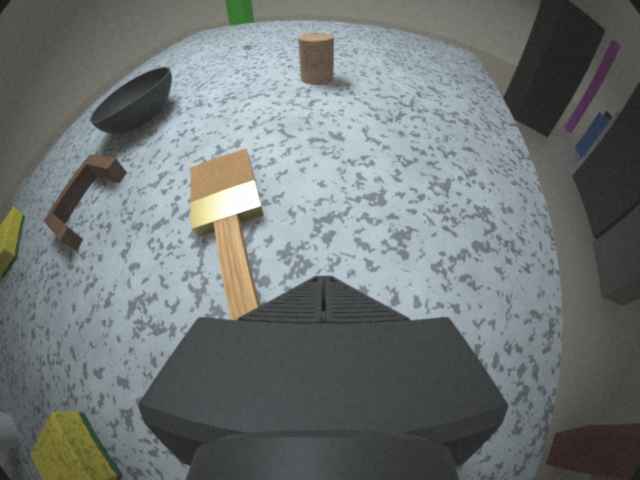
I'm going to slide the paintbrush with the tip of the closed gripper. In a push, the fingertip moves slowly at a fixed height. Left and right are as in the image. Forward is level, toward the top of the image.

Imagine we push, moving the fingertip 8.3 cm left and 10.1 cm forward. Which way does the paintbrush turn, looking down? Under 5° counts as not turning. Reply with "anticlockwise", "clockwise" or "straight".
anticlockwise

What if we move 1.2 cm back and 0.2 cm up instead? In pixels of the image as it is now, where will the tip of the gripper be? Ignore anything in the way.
(323, 299)

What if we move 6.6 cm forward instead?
(322, 196)
